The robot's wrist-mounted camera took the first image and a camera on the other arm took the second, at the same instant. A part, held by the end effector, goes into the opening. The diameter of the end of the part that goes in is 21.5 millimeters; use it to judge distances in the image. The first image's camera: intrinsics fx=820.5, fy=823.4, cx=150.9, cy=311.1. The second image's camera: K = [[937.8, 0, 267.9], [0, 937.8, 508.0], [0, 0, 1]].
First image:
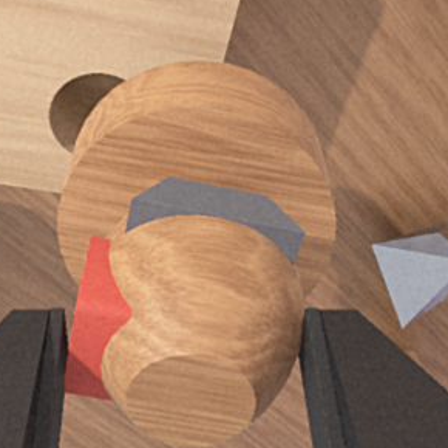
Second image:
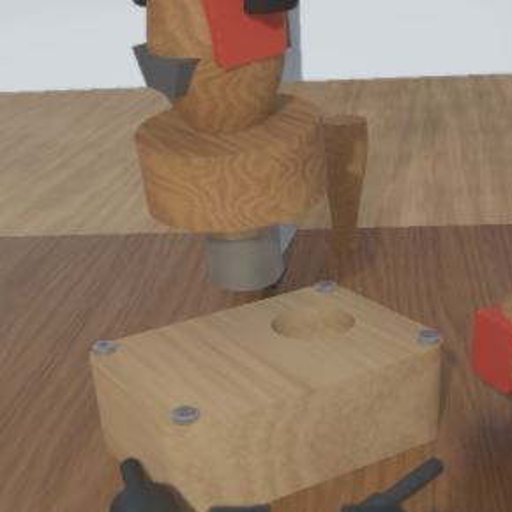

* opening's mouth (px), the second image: (312,322)
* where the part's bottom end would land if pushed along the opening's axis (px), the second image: (250,307)
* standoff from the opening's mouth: 10.2 mm
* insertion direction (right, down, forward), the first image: [0.01, -0.71, 0.71]
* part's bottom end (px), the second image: (248,275)
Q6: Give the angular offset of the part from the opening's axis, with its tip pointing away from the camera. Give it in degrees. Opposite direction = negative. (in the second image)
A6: +6
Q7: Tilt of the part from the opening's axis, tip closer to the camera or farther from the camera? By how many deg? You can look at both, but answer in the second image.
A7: farther, 6 degrees
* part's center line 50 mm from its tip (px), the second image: (225,102)
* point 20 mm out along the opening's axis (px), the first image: (95,168)
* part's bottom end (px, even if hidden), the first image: (198,127)
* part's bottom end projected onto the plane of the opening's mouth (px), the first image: (196,103)
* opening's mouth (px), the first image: (100,119)
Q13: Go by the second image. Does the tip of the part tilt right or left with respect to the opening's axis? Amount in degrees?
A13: right, 3 degrees
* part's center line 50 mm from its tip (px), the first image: (194,253)
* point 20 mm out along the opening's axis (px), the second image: (310,255)
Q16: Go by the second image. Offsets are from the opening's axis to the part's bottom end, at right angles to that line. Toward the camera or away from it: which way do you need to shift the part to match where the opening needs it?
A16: Toward
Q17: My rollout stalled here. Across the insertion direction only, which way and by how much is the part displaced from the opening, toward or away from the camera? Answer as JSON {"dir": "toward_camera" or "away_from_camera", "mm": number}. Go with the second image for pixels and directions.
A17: {"dir": "away_from_camera", "mm": 14.4}
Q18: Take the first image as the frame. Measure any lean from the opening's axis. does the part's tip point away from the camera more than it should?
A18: yes
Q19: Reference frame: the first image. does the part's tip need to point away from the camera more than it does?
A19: no
